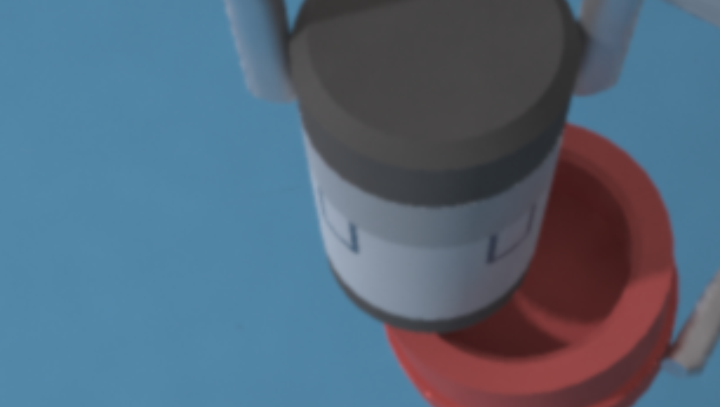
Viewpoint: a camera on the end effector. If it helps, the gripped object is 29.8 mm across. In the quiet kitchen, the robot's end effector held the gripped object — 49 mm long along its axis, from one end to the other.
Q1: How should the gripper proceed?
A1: Swing the gripped object's tail end 10° left, pivoting on its leading end. Move the gripped object 12 mm right and 3 mm toward the camera. Then slide it straight in.
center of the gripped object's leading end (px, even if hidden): x=428, y=241
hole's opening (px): x=517, y=247
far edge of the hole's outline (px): x=487, y=154
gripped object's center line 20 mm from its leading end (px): x=430, y=174
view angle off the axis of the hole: 24°
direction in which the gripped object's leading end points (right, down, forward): [0.03, 0.43, 0.90]
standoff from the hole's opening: 4 mm
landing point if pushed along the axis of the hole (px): x=432, y=251
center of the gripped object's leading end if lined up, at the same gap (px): x=515, y=237
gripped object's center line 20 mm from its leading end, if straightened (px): x=403, y=177
